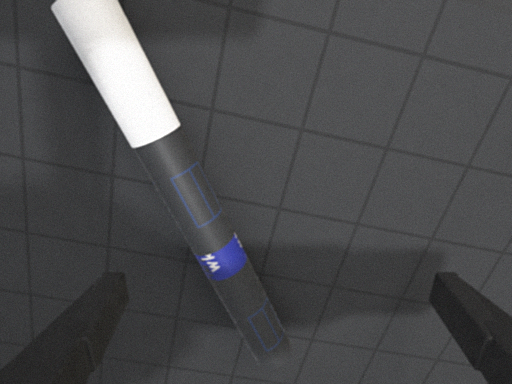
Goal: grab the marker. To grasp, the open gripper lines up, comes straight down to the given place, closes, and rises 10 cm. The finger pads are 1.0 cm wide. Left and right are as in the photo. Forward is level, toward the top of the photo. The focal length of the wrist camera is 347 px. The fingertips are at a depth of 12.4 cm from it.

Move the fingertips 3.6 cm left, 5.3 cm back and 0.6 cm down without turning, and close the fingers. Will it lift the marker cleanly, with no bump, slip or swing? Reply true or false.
false

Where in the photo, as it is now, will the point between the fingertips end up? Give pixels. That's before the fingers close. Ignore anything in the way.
(192, 375)

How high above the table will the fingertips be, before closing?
0.7 cm
